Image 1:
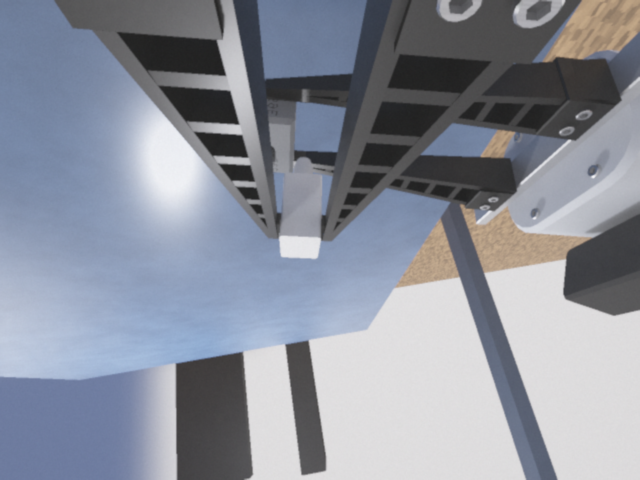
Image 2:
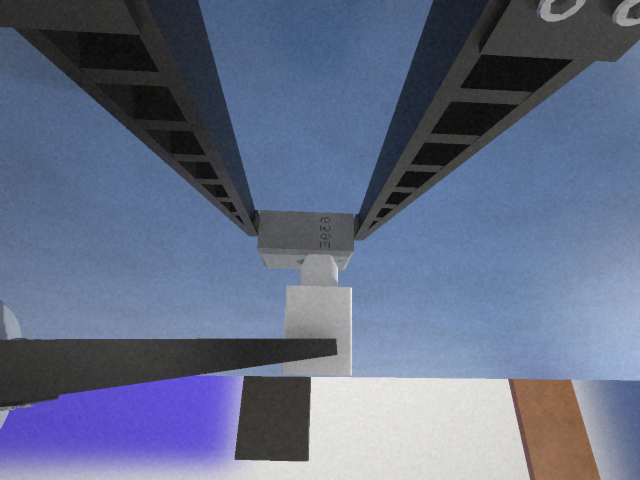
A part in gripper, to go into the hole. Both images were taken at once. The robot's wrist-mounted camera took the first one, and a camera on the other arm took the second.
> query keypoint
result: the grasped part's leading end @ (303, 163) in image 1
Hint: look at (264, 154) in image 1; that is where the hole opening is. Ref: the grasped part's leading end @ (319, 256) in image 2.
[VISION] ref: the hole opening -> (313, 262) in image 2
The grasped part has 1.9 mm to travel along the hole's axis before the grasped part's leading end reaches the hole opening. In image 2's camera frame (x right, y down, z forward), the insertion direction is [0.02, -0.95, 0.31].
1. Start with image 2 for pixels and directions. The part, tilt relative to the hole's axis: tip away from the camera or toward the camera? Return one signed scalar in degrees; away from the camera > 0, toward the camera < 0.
0

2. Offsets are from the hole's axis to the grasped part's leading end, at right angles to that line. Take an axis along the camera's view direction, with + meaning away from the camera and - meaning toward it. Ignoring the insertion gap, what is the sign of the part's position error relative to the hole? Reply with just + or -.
-

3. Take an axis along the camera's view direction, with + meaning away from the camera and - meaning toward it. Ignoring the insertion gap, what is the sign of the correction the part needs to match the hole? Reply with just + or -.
+

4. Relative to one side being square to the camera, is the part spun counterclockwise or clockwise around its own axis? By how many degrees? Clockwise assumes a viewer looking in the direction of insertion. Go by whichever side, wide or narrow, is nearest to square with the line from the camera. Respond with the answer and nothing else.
clockwise, 1 deg

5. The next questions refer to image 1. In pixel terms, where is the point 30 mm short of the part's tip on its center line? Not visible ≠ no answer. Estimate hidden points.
(300, 230)

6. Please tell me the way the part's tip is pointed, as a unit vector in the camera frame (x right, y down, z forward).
[0.02, -0.92, 0.40]

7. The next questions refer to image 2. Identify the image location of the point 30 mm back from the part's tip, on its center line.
(317, 349)

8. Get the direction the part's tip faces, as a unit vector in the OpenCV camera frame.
[0.02, -0.95, 0.31]

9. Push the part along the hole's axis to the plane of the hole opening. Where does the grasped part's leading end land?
(319, 251)

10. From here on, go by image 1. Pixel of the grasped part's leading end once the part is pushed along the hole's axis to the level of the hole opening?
(303, 159)
